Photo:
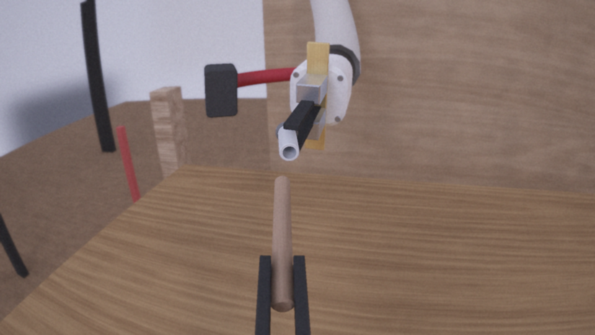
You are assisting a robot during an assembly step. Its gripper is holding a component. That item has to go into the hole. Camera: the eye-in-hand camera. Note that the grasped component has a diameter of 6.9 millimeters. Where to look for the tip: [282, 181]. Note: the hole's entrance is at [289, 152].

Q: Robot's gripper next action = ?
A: Tilt the component's rear end 3° to the right, pivoting on its tip. Shift the component 5 mm to the right and 1 mm toward the viewer. Then guide it straight in.
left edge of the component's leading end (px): [276, 182]
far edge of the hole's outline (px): [290, 158]
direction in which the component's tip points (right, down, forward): [-0.04, -0.50, 0.87]
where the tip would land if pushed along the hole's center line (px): [280, 155]
